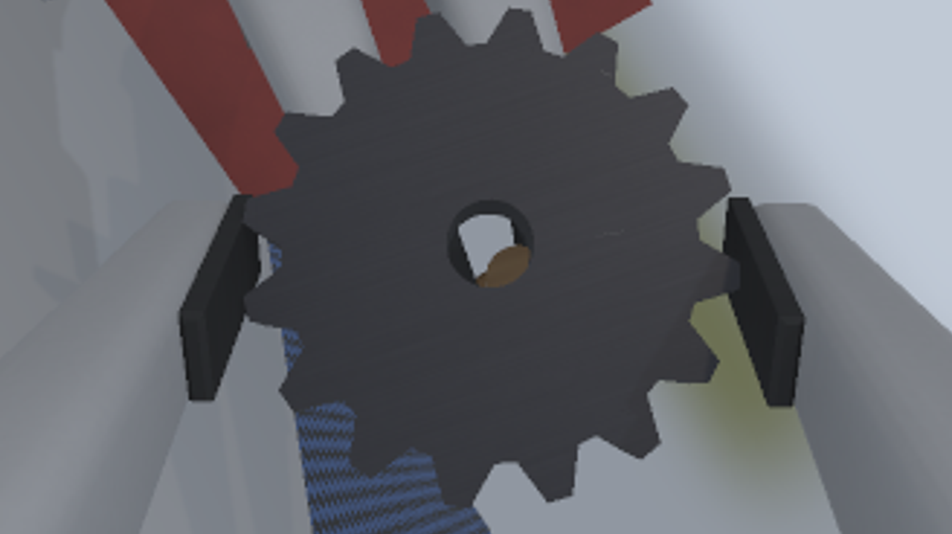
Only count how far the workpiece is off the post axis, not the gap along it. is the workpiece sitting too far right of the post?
no
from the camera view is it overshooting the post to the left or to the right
to the left
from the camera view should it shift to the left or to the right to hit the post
to the right
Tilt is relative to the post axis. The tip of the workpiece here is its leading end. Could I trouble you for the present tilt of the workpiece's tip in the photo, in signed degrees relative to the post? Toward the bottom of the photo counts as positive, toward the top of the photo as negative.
-6°
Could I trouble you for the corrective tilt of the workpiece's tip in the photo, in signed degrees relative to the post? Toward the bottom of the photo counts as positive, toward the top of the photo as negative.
+6°
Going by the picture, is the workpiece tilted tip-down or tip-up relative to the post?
tip-up
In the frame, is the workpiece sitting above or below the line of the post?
Above
